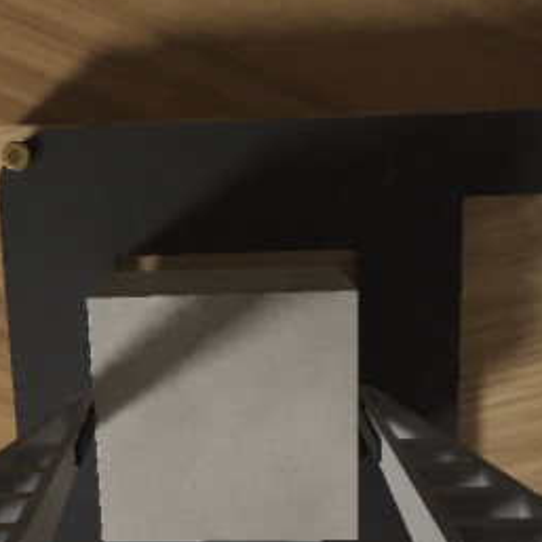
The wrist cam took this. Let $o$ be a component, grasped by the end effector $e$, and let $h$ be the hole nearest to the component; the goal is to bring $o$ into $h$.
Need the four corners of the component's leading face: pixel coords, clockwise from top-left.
(105,271), (336,264), (337,480), (118,483)

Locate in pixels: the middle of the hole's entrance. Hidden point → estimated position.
(237,368)

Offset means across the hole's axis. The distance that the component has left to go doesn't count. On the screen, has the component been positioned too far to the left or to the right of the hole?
It has been positioned too far to the left.

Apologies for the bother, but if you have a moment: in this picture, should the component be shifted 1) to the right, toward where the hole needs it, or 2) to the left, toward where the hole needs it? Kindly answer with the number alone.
1

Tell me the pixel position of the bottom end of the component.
(223,378)

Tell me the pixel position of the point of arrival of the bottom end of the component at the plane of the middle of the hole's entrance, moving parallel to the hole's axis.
(223,375)

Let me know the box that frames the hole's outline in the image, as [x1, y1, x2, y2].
[114, 249, 356, 479]

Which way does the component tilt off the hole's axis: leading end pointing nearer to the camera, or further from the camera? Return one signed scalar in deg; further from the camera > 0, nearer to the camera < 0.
0

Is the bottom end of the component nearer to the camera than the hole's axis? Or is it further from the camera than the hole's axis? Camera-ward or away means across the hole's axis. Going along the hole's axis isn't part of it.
Further

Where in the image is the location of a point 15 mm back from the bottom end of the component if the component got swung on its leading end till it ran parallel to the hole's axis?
(224,403)

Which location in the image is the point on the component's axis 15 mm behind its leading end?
(224,403)

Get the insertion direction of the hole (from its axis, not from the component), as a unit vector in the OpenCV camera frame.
[0.05, -0.16, 0.99]

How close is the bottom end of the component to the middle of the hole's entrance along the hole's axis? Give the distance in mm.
2.0 mm

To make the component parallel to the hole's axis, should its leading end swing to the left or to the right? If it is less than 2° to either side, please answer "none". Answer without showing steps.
none
